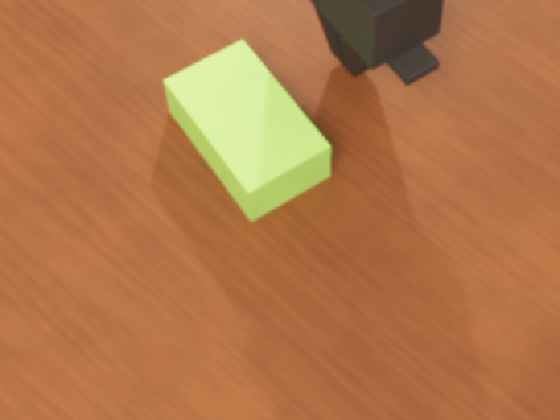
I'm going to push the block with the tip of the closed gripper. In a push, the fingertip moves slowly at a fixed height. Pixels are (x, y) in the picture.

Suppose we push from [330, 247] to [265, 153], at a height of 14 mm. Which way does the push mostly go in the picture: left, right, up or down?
up

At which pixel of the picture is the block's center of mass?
[246, 128]

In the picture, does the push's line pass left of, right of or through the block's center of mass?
Through it

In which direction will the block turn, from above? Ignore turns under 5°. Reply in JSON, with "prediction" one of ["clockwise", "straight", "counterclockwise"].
{"prediction": "straight"}
